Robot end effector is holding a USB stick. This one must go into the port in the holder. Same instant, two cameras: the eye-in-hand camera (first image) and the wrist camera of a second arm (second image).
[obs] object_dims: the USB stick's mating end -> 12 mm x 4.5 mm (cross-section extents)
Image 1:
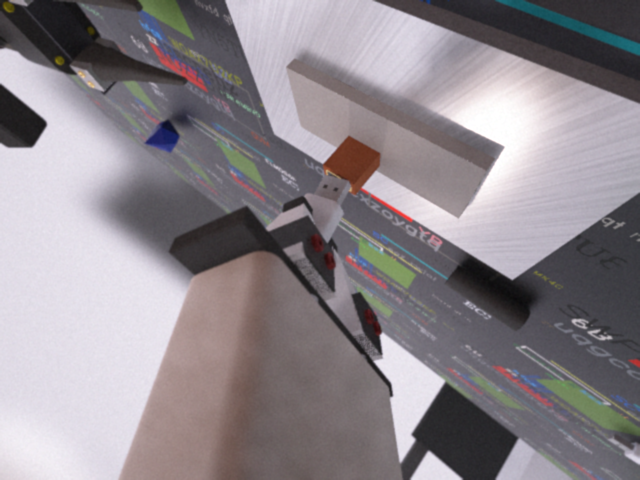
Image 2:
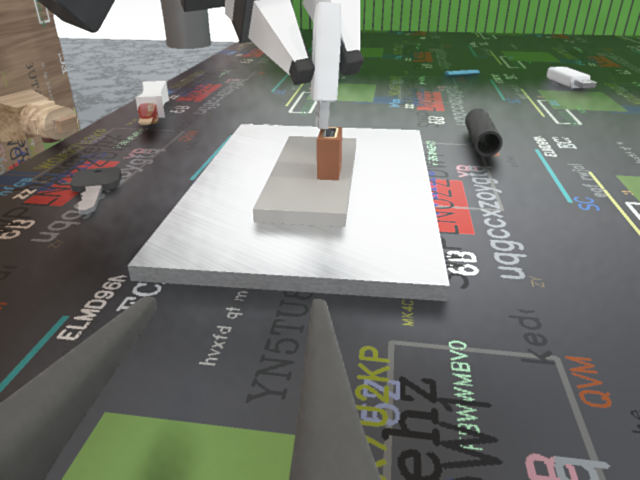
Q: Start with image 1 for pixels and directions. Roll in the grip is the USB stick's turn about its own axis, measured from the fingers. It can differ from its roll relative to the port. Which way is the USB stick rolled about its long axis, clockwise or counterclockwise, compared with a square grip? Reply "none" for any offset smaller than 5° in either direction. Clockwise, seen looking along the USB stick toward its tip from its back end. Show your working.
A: Across its tip, its midline runs from [326, 177] to [350, 183]
Square in the fingers, that would run from [328, 179] to [348, 180]
So it's rolled about 18° clockwise
Final answer: Clockwise

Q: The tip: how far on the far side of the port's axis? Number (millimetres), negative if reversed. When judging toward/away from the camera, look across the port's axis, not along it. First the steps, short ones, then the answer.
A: Image 1: tip at [338, 180], port at [338, 180]
Image 2: tip at [321, 127], port at [330, 132]
Let g be the gap along the axis, d the offset away from image 1's camera, and s the offset to the right in image 1
s ≈ -0.2 mm
In image 1 it looks 0.0 mm out along the axis: 0.92 g + 0.38 d = 0.0
In image 2 it looks -3.7 mm across the axis (right is positive): 0.88 d + 0.48 s = -3.7
Solving: g = 1.7 mm, d = -4.1 mm
Final answer: -4.1

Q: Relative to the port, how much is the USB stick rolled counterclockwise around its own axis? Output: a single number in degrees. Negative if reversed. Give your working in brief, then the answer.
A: Across its tip, its midline runs from [326, 177] to [350, 183]
Matched to the port, that would run from [326, 175] to [350, 185]
So it's rolled about 13° counterclockwise
Final answer: 13

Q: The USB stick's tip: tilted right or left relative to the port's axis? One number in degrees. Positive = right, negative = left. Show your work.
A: Tip at [338, 180]
20 mm back along its center line: [316, 218]
If it were straight, that would be at [308, 214]
The difference has a component of 8.5 px right
At about 2.4 px/mm, that's 8.5 / 2.4 = 3.5 mm
Its back end leans asin(3.5 / 20) = 10° that way, so its tip points left
Final answer: -10
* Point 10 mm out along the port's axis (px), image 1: [324, 196]
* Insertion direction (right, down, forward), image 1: [0.62, -0.75, 0.23]
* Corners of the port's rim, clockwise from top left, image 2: [325, 128], [336, 128], [334, 137], [323, 136]
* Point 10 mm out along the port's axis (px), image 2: [330, 110]
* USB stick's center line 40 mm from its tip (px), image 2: [326, 30]
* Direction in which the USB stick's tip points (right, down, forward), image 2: [-0.05, 0.94, 0.34]
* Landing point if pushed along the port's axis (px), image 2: [321, 131]
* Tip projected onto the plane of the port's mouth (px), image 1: [340, 177]
